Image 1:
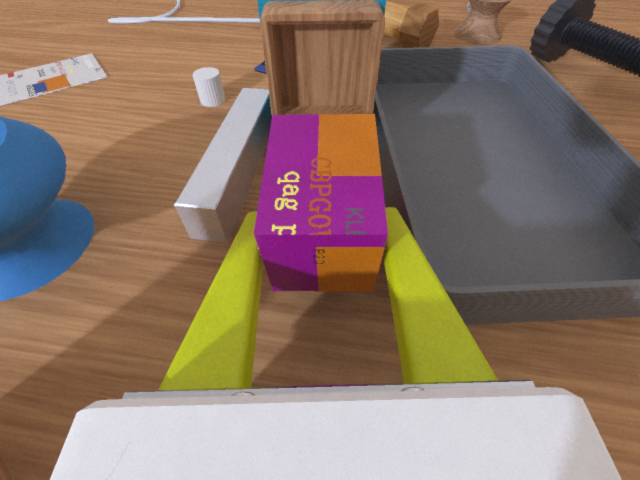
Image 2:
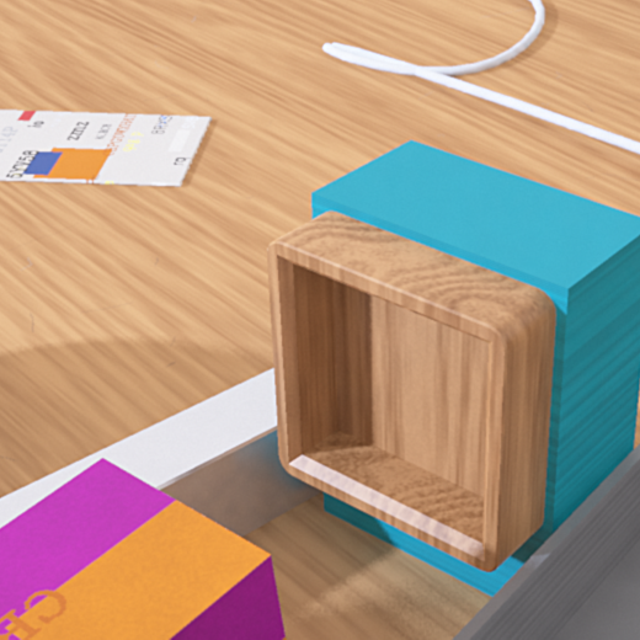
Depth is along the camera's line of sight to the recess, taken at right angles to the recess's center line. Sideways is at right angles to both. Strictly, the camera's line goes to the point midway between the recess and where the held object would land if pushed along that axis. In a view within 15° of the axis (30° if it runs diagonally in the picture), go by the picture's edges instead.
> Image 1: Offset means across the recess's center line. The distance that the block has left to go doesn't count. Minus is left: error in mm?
-1.0 mm

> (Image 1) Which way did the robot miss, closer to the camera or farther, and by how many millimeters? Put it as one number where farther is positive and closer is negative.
+10.8 mm

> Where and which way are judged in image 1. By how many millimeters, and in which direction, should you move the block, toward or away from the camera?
10.8 mm toward the camera

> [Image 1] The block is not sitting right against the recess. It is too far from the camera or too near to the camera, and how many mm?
Too far from the camera, by 10.8 mm.

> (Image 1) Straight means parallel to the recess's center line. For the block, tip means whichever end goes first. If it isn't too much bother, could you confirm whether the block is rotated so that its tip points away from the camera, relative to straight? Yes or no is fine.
No

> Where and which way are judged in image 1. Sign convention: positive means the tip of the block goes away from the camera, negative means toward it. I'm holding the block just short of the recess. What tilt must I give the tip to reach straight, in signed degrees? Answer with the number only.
5

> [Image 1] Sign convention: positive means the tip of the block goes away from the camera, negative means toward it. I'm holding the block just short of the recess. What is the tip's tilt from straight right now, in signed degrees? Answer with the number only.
-5

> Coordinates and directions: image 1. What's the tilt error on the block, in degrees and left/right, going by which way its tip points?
3° right

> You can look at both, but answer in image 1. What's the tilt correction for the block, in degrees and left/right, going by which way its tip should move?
3° left
